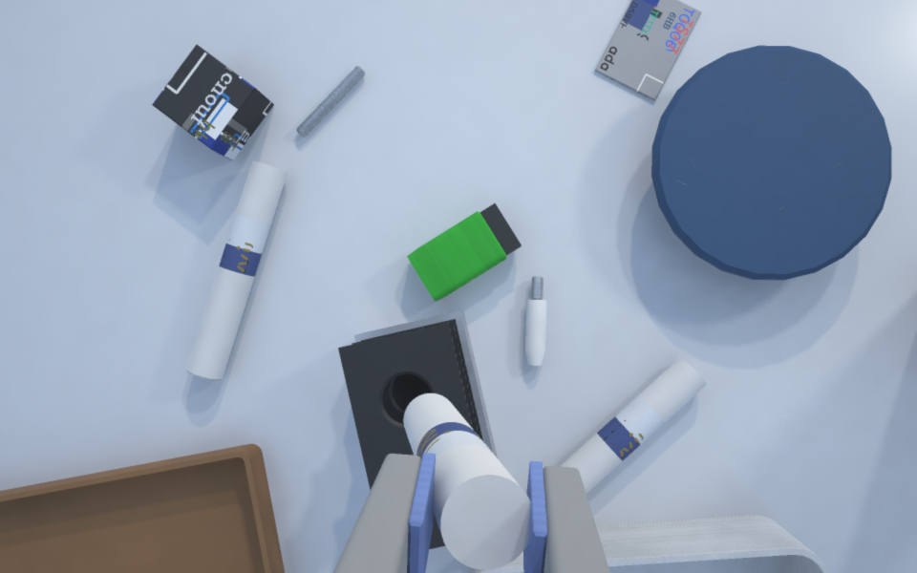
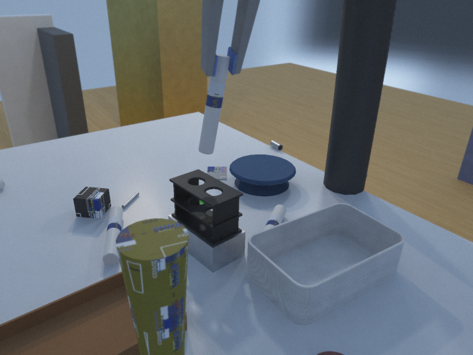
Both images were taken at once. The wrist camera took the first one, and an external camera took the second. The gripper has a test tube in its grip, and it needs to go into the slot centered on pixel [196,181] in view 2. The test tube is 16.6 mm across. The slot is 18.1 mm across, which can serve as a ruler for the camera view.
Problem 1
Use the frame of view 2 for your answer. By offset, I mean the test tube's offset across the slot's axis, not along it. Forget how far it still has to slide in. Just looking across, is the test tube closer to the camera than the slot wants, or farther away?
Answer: farther away
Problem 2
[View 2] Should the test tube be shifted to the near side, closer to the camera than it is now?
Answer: Yes
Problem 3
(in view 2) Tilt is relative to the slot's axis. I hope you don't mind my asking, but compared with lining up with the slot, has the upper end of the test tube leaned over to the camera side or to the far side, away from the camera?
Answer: Far side
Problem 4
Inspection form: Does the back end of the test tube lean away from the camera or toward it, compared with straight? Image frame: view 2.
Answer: The back end leans 4° away from the camera.
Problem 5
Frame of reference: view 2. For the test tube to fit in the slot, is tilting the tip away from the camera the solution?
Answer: Yes
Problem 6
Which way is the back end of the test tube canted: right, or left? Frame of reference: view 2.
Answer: It's canted right.
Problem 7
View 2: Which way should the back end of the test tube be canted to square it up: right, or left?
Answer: It should be canted left.
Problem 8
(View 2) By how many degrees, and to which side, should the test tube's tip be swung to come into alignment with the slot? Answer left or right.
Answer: 10 degrees, right
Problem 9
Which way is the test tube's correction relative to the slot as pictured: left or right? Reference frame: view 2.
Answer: Left
